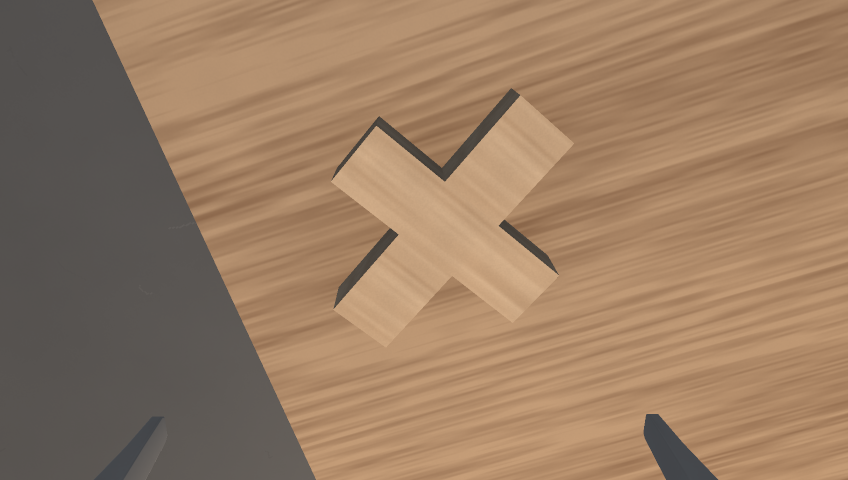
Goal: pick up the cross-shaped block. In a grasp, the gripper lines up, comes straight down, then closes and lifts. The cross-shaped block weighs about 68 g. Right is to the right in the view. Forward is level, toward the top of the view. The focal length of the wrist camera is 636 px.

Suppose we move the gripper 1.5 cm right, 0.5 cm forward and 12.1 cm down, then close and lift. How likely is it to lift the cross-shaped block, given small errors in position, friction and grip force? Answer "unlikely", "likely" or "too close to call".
likely

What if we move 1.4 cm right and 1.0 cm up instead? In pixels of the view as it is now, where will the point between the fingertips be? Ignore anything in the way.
[475, 451]

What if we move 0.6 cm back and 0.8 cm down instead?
[407, 425]
